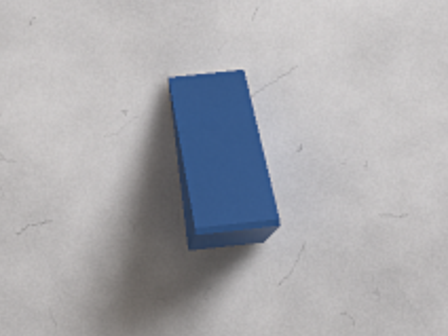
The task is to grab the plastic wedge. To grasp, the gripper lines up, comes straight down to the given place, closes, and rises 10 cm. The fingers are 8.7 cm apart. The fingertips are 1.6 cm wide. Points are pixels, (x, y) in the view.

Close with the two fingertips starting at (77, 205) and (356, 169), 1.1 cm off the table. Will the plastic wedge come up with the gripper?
Yes
